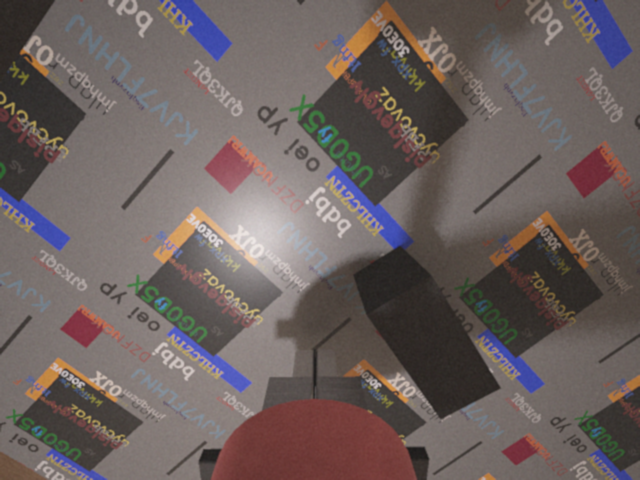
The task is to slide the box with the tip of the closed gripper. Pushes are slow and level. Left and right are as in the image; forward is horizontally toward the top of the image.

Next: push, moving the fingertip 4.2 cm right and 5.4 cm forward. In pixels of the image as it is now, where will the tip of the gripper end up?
[387, 281]

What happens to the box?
It slides, and turns clockwise by about 40° (seen from above).
